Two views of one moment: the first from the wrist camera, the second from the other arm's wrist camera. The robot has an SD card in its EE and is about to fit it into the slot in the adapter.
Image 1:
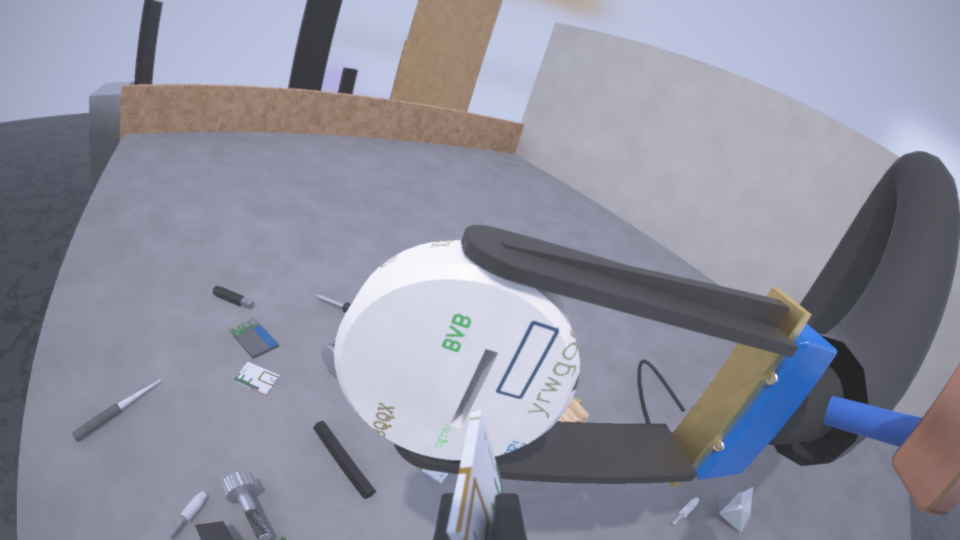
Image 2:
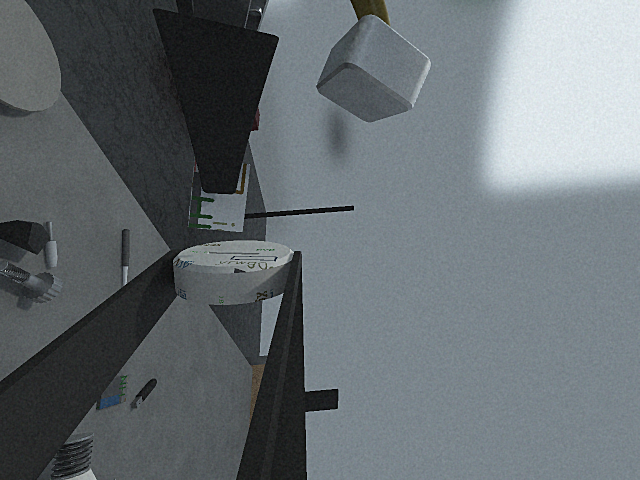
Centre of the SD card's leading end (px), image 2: [216, 229]
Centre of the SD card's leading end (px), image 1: [488, 453]
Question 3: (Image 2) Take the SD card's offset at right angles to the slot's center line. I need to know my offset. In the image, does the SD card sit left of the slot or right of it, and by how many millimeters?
Left of it, 7.2 mm
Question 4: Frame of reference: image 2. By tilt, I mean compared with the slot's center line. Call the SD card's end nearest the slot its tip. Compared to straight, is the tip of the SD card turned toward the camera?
Yes
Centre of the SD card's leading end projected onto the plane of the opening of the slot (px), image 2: [217, 256]
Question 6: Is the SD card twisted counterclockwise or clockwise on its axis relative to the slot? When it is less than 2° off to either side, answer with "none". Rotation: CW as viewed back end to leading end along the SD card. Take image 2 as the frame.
Counterclockwise
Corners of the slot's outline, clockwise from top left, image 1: [485, 348], [498, 352], [460, 428], [449, 425]
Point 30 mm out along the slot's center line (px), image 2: [230, 190]
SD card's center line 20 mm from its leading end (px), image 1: [480, 522]
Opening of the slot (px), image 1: [472, 391]
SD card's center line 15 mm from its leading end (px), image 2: [219, 197]
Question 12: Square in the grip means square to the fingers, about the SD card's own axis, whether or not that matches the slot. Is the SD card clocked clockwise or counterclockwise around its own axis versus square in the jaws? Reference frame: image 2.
Counterclockwise
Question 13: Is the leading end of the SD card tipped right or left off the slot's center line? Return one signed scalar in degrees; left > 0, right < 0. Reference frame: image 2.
+9
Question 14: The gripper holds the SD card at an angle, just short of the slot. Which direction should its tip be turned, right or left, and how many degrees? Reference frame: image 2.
Right, 9 degrees
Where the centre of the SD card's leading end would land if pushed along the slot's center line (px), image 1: [488, 414]
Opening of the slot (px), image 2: [233, 253]
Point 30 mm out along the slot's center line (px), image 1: [466, 500]
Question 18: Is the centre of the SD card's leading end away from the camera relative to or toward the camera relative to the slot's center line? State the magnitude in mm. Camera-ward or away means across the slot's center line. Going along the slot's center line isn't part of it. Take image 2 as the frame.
Toward, 4.1 mm
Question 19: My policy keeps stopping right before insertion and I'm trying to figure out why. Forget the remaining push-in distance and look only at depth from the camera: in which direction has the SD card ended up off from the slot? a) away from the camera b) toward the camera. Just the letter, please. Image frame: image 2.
b
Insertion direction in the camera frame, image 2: [-0.02, 0.98, 0.20]
